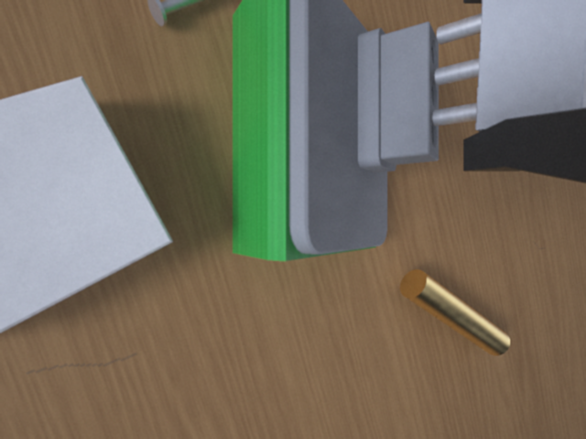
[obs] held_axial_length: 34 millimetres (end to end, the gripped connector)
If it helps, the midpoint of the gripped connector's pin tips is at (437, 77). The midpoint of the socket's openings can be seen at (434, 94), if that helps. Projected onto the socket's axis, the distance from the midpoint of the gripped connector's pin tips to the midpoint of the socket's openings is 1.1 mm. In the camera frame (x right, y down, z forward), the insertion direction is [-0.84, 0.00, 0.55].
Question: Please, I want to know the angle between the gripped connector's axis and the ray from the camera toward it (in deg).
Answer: 70

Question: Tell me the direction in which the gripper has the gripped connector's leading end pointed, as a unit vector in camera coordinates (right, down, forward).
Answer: [-0.73, -0.05, 0.69]

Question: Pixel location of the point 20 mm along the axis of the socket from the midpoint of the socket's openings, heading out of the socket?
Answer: (513, 79)

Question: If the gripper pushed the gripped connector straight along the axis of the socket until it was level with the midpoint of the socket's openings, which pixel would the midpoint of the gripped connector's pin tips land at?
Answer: (433, 78)

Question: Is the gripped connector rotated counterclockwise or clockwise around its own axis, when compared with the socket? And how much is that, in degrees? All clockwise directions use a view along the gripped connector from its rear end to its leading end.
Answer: 0°

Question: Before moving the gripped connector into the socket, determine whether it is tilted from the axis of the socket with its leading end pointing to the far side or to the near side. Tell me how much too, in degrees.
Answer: 11° to the far side

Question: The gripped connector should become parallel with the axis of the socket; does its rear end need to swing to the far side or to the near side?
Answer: Far side
